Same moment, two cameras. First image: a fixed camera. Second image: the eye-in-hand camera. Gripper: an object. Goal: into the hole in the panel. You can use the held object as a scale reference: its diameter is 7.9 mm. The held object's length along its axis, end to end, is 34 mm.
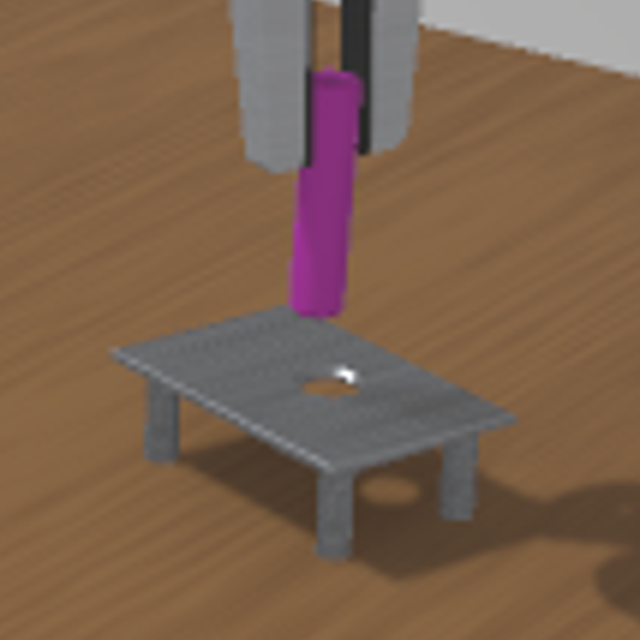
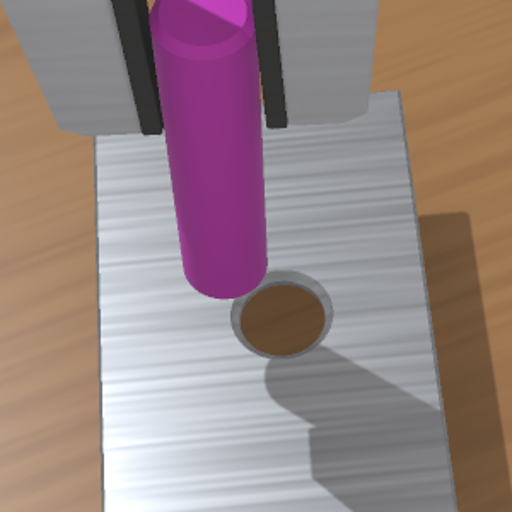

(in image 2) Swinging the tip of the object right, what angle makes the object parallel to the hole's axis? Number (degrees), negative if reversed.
3
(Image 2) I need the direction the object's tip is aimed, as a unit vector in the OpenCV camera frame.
[-0.03, 0.45, 0.89]
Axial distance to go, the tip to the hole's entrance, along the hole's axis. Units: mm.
12.5 mm
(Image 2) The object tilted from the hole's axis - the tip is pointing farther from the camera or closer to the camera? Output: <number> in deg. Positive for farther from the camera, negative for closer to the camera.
-1
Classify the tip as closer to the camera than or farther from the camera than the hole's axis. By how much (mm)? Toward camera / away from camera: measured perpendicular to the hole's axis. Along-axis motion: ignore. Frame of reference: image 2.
Closer, 1.3 mm
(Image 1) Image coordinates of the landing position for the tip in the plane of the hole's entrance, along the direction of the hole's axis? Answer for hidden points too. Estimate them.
(312, 392)
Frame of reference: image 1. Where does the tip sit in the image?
(315, 311)
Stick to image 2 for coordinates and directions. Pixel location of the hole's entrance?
(281, 314)
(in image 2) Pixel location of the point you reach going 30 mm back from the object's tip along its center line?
(206, 48)
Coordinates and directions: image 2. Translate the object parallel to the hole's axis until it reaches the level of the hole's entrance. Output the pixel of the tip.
(238, 332)
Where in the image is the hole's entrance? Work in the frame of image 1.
(329, 382)
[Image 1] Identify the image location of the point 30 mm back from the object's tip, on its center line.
(331, 104)
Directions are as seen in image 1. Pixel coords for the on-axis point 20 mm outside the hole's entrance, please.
(335, 250)
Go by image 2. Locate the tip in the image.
(225, 267)
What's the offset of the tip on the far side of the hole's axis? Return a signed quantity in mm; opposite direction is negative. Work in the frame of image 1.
-4.2
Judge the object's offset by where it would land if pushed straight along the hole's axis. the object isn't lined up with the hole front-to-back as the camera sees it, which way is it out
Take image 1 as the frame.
forward, toward the camera
